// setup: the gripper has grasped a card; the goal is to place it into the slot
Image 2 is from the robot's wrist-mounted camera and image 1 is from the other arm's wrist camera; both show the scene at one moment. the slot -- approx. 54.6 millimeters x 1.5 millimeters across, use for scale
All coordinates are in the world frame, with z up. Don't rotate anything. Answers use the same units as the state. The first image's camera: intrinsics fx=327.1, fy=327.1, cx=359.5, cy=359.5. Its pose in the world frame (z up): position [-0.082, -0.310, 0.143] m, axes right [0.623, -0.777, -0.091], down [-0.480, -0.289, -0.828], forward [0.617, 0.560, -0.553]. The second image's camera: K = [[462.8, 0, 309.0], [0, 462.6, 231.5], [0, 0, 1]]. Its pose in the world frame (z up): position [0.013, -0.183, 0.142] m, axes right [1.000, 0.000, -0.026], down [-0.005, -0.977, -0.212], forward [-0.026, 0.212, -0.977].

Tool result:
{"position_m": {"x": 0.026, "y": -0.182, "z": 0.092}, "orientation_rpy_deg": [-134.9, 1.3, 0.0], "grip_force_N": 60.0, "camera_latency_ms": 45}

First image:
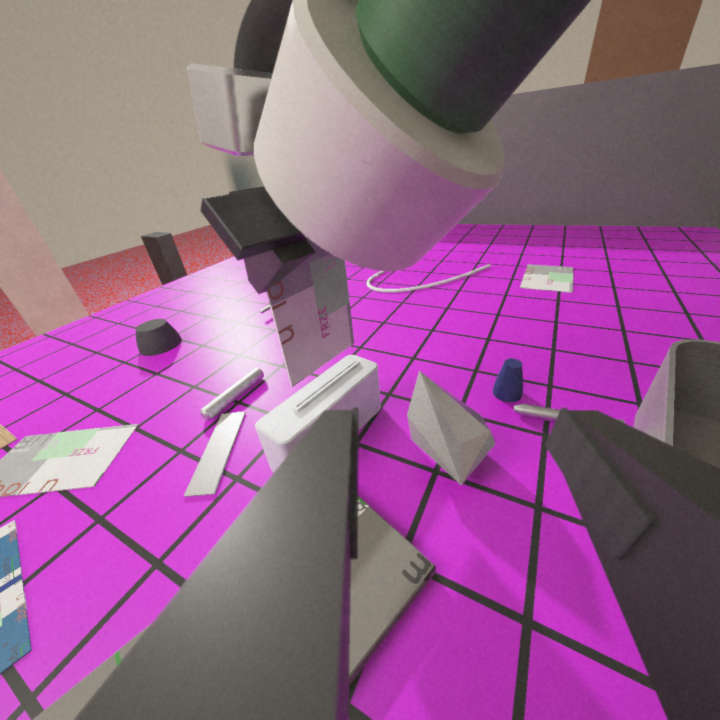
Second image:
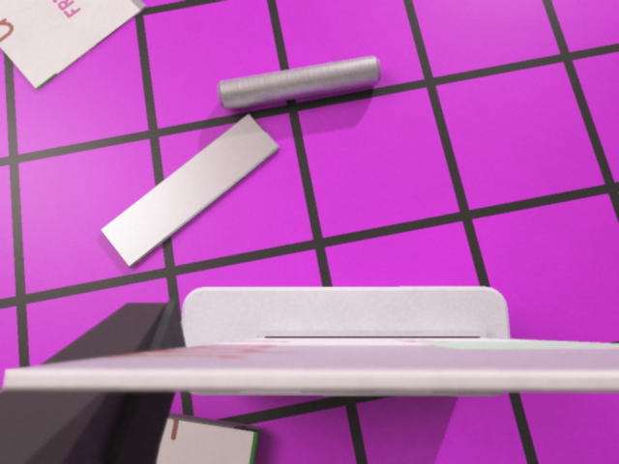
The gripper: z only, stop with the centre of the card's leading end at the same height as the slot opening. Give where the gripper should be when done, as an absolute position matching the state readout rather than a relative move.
{"x": 0.026, "y": -0.182, "z": 0.078}
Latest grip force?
60.0 N
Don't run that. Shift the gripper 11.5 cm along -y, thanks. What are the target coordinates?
{"x": 0.026, "y": -0.297, "z": 0.092}
